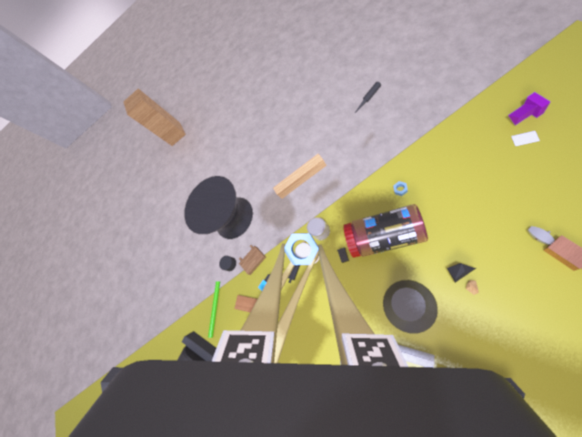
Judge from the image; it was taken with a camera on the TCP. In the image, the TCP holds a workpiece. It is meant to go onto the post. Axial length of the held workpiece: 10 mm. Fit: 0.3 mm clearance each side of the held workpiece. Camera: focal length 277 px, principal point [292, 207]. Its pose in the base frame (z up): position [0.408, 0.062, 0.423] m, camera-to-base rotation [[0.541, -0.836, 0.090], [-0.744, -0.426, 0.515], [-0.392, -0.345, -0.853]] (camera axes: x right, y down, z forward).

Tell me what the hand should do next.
Tilt the workpiece's tail end 8° toward the top of the picture, pivoting on its leading end. Move the workpiece 2.3 mm toward the bottom of the picture. Then push it straight on.
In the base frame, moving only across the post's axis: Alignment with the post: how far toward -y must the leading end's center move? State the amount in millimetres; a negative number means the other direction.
+1.6
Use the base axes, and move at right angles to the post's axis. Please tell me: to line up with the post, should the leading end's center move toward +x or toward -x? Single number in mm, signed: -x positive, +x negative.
+1.6
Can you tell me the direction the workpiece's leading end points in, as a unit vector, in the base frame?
[0.10, 0.37, -0.92]
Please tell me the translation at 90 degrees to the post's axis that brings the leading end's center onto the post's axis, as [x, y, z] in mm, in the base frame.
[-1.6, -1.6, -0.4]
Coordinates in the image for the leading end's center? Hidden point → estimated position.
[302, 248]
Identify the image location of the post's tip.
[303, 251]
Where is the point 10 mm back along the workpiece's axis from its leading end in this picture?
[300, 249]
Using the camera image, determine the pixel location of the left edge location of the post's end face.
[295, 251]
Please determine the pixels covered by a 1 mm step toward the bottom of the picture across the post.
1.5
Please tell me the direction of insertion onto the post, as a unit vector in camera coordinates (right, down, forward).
[0.17, 0.22, 0.96]
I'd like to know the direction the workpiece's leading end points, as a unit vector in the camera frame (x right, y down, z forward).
[0.14, 0.08, 0.99]
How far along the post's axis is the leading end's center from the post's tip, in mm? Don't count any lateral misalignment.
Hard to tell from nearly end-on: probably 0 to 16 mm. A look from the side would help.
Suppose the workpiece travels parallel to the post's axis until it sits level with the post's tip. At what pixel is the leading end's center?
[302, 248]
